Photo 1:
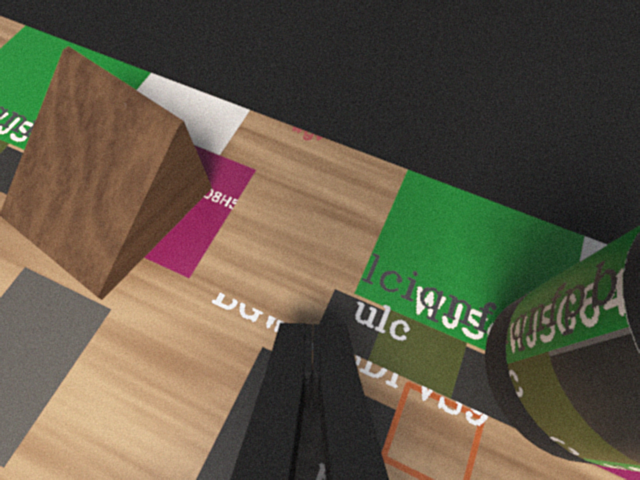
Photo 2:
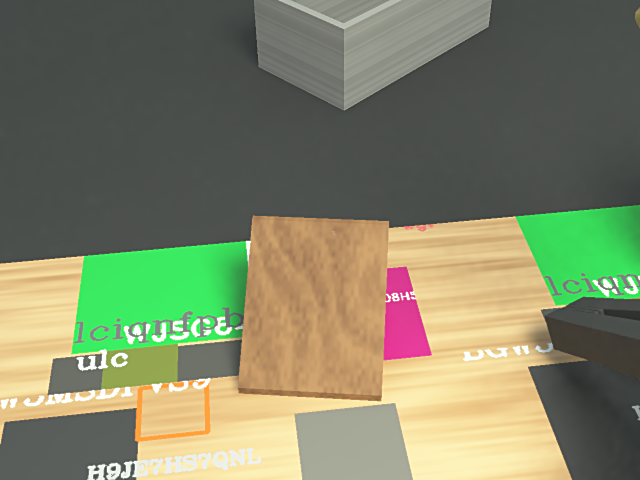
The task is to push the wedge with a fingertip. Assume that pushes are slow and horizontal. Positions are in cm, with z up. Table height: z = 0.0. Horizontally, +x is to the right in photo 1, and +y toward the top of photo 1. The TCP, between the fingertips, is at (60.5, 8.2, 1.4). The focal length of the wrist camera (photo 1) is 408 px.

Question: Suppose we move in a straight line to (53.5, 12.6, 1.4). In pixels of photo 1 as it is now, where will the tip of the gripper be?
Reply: (93, 198)

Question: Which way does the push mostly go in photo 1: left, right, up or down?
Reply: left

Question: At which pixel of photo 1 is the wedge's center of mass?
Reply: (111, 169)

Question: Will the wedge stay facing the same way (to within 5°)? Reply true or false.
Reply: false
